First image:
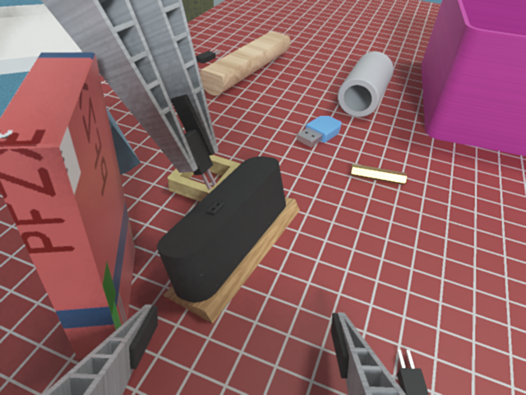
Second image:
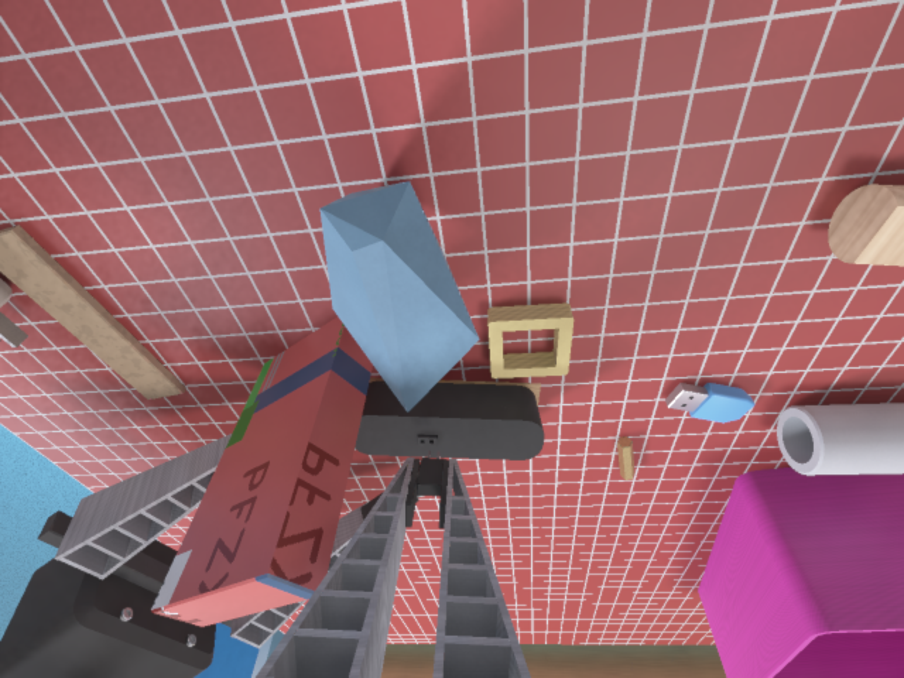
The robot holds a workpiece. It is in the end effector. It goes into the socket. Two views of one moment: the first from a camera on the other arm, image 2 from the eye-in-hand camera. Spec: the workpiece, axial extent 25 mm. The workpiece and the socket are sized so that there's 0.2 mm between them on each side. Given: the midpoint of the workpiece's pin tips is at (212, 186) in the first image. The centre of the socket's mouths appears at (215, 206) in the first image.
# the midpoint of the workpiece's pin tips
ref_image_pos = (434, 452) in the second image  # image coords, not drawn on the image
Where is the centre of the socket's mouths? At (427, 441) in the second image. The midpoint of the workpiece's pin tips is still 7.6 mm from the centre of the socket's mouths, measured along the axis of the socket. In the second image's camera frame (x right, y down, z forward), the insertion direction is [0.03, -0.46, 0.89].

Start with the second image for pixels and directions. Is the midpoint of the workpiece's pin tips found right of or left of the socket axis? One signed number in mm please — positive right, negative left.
3.2
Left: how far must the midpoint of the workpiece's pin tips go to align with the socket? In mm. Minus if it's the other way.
3.2
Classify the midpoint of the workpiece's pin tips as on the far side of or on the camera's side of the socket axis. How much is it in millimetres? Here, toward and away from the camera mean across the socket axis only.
1.9 mm to the camera's side
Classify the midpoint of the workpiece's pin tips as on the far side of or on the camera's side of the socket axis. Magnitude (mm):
1.9 mm to the camera's side
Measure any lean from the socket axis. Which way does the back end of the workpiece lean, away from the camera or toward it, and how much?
Toward the camera, 12 degrees.
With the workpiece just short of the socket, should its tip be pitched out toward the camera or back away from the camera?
Out toward the camera
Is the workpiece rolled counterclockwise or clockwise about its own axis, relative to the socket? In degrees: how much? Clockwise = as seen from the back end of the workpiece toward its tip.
Unclear from this view: somewhere between 16° clockwise and 13° counterclockwise. I'd look again from closer, or from another side.
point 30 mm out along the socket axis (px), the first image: (196, 143)
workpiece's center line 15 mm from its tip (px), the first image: (197, 155)
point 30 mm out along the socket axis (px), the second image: (420, 501)
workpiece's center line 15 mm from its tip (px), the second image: (431, 473)
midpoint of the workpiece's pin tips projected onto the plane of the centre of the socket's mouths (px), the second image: (435, 438)
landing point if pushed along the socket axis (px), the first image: (216, 201)
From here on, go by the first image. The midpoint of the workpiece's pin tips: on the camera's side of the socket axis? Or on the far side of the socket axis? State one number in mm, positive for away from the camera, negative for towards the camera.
3.5
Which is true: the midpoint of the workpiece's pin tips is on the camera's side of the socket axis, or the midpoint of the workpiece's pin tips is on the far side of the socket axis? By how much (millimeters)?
3.5 mm to the far side
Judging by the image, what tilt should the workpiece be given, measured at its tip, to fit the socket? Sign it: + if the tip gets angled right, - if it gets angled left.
-9°
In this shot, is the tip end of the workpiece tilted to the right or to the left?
It's tilted to the right.
